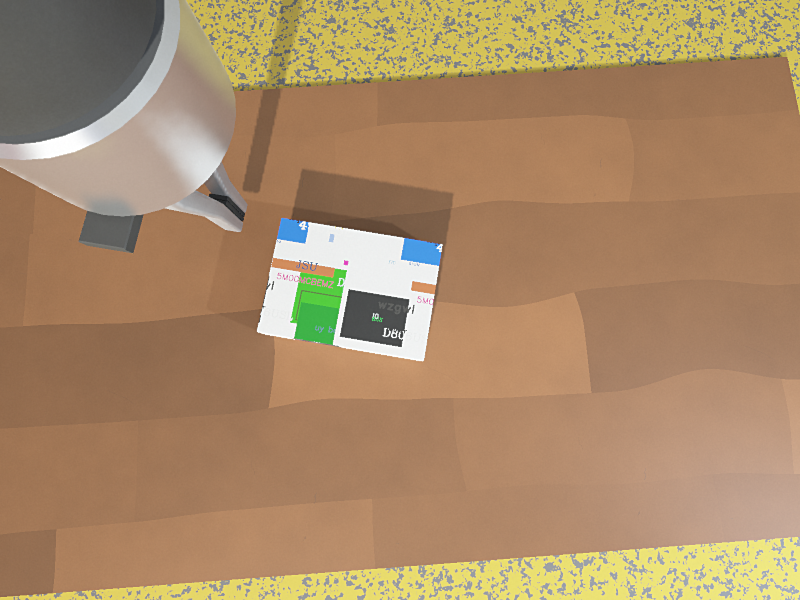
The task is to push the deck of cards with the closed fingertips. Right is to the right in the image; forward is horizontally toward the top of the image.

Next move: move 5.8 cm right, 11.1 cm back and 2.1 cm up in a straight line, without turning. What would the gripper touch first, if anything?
Nothing
